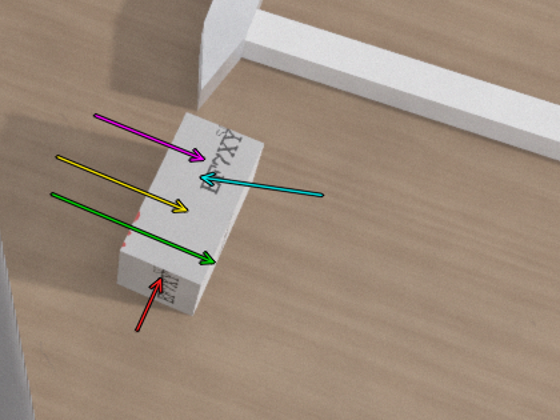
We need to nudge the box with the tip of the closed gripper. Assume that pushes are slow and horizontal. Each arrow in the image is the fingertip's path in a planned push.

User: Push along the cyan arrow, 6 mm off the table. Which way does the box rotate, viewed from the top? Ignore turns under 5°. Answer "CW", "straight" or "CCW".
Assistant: CCW
